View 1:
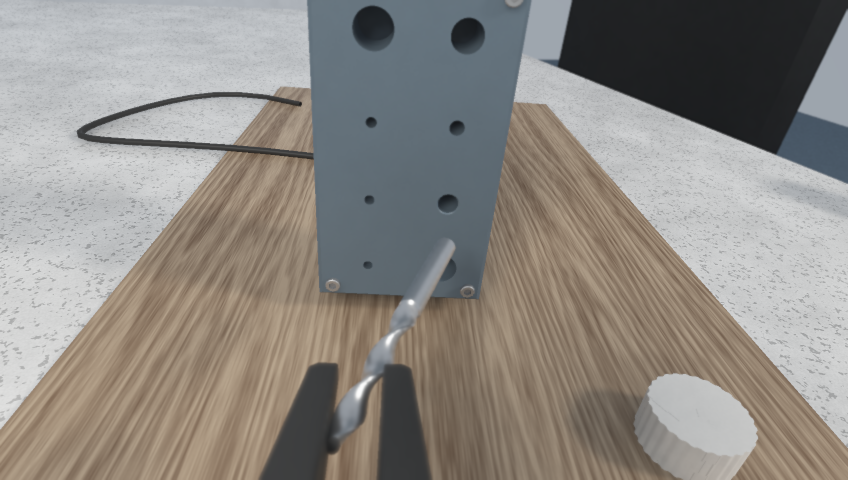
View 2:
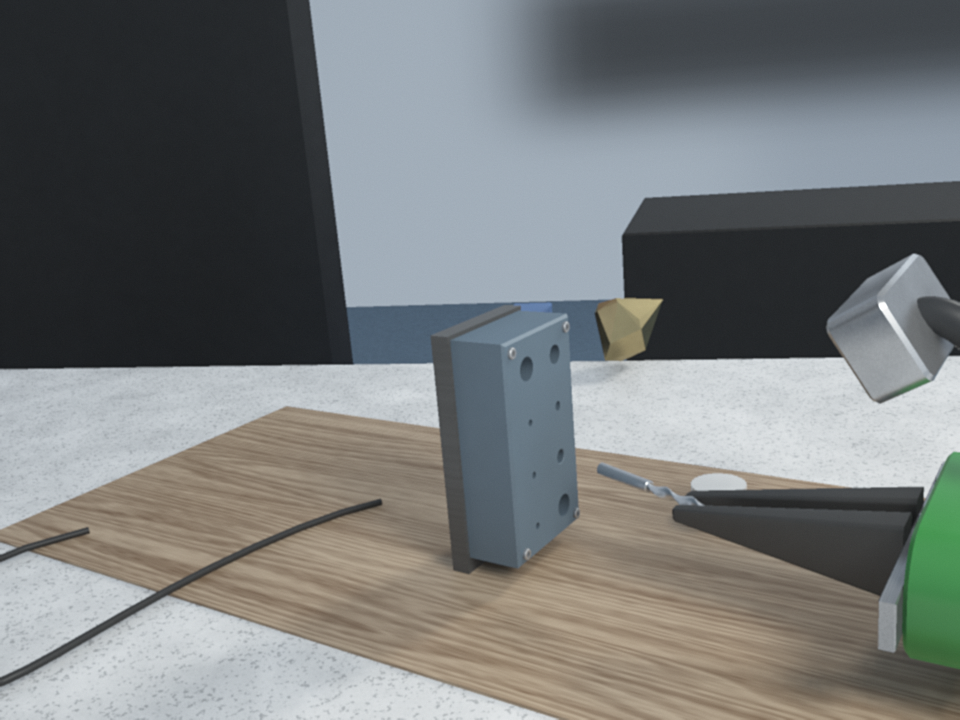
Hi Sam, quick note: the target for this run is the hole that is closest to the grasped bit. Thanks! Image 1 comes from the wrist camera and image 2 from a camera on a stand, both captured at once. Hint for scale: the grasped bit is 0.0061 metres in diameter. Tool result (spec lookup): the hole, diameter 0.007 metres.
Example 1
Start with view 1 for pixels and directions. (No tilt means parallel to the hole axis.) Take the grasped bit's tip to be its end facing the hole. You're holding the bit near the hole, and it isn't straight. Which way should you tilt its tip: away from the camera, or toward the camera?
toward
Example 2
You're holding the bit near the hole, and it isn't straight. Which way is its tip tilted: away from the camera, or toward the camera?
away
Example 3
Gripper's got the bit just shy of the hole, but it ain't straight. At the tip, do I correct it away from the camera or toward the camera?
Toward
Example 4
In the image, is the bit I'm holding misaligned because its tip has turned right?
Yes
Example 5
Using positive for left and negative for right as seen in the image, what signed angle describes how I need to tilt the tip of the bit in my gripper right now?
20°
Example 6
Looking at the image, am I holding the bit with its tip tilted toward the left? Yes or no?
No
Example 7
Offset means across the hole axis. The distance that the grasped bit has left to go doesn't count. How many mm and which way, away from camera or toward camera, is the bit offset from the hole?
1.7 mm away from the camera.
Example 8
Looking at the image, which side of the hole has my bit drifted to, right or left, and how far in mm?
Left, 2.5 mm
